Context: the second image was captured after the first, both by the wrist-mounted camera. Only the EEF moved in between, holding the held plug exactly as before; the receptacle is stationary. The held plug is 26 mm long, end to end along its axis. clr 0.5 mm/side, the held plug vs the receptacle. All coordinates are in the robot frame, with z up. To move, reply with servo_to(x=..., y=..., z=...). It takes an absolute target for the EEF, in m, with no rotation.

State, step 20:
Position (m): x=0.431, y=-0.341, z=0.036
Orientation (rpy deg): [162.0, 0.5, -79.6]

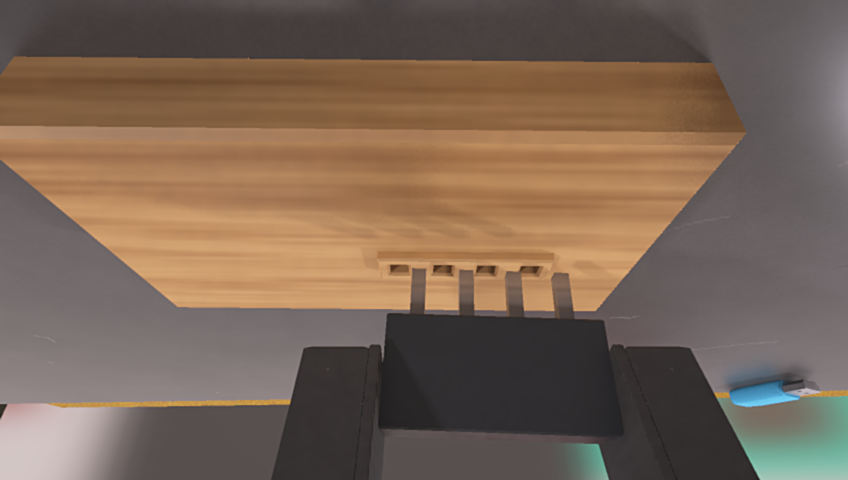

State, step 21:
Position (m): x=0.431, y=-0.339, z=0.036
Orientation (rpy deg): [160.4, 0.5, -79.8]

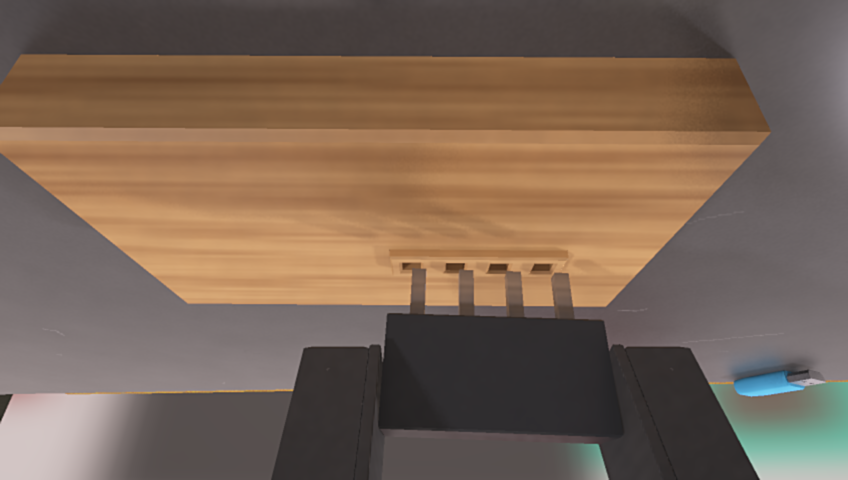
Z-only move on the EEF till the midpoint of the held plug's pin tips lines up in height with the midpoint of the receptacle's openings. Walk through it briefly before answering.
Now at x=0.431, y=-0.339, z=0.036
Move by x=0.000, y=0.000, z=-0.003
x: 0.431 + 0.000 = 0.431
y: -0.339 + 0.000 = -0.339
z: 0.036 - 0.003 = 0.033
Final answer: servo_to(x=0.431, y=-0.339, z=0.033)
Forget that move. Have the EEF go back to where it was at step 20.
servo_to(x=0.431, y=-0.341, z=0.036)
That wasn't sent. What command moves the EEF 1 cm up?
servo_to(x=0.431, y=-0.339, z=0.046)
